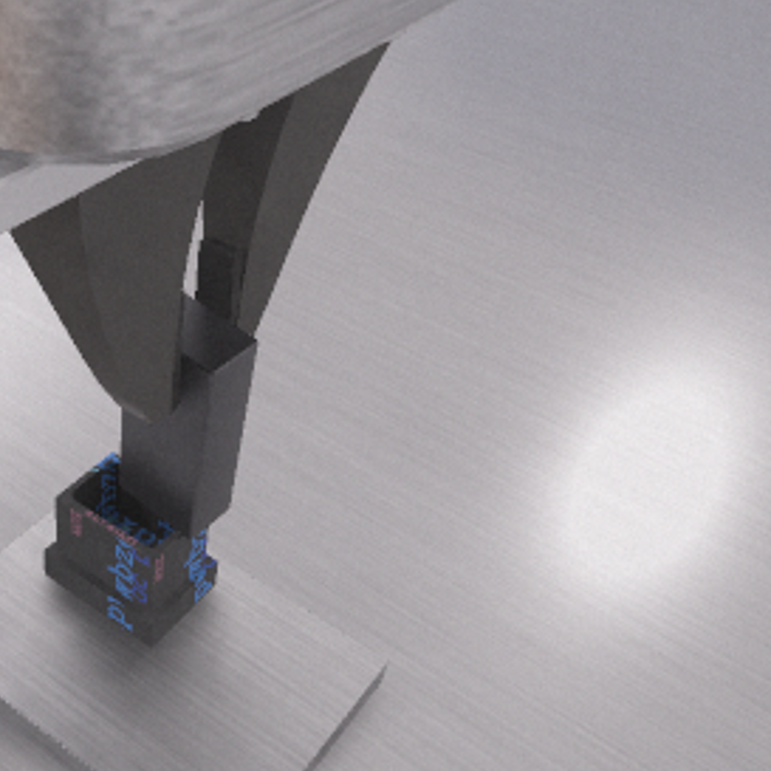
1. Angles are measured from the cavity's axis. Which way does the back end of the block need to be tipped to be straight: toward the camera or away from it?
The back end needs to be tipped away from the camera.
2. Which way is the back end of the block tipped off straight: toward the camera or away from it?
The back end is tipped toward the camera.
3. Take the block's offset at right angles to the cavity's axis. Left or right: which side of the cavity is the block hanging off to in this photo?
right
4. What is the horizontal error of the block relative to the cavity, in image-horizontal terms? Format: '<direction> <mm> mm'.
right 8 mm
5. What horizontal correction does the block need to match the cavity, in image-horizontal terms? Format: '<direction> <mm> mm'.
left 8 mm
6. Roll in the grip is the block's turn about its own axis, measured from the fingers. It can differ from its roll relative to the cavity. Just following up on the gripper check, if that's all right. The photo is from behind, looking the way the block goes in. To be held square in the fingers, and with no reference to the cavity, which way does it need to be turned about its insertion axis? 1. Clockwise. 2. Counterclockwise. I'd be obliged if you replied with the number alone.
2
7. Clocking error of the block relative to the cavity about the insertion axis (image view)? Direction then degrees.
CW 4 deg
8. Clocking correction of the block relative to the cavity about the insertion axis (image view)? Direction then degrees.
CCW 4 deg
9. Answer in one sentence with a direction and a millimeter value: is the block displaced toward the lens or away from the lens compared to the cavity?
It is displaced 1 mm away from the lens.
